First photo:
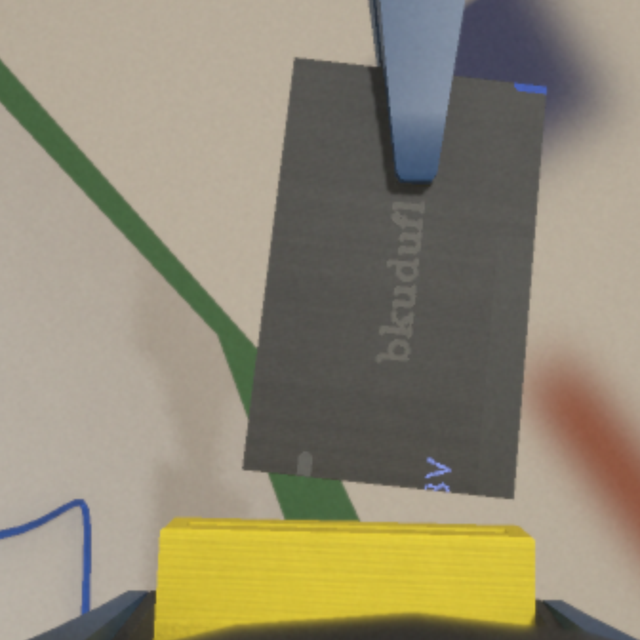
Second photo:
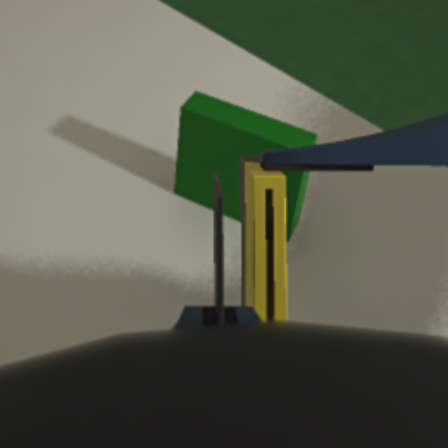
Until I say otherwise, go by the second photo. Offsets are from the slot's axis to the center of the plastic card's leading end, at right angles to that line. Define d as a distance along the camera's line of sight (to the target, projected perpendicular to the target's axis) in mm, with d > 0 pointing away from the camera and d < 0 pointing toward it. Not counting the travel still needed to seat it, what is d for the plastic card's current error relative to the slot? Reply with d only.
-9.4

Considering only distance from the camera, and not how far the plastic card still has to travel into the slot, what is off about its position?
It is too close to the camera

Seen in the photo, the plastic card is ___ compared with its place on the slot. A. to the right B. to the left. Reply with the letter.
B

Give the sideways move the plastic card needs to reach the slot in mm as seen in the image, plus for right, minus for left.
+14.4 mm

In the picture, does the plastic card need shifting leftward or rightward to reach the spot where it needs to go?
It needs shifting rightward.

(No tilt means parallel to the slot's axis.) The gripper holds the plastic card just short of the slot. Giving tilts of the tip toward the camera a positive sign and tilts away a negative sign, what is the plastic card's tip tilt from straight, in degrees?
-5°

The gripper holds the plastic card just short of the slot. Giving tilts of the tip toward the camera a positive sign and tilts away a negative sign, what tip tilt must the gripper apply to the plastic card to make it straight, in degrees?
+5°

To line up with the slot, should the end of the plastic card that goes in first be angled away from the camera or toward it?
toward
